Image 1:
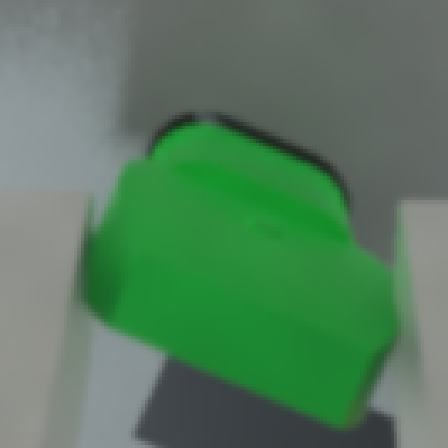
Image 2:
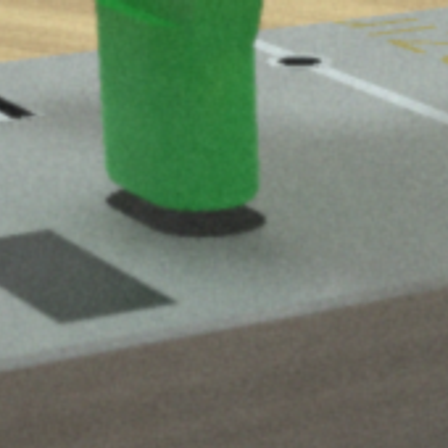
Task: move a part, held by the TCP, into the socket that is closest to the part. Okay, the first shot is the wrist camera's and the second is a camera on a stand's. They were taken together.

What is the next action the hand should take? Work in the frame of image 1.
It's lined up and straight, so push it straight in.

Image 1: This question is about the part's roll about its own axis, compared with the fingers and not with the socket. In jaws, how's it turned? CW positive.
+21.6°

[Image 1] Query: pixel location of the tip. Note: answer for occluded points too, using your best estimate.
[245, 199]

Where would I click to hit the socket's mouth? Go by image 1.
[246, 191]

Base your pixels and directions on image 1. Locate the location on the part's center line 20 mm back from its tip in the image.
[243, 274]

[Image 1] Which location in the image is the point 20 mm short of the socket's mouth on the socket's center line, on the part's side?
[245, 263]

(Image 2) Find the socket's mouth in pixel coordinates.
[185, 209]

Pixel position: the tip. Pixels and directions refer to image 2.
[182, 185]

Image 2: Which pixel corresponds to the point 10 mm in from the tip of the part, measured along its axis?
[175, 49]

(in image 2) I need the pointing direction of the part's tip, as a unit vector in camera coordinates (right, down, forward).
[-0.02, 0.91, 0.42]

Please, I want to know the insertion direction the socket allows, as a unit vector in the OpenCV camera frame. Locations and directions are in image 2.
[-0.02, 0.91, 0.42]

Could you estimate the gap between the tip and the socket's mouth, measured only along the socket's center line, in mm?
2

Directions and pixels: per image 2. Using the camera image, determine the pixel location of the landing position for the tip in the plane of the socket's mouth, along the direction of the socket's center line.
[183, 210]

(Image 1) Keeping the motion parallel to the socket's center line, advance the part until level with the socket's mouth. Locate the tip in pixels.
[245, 194]
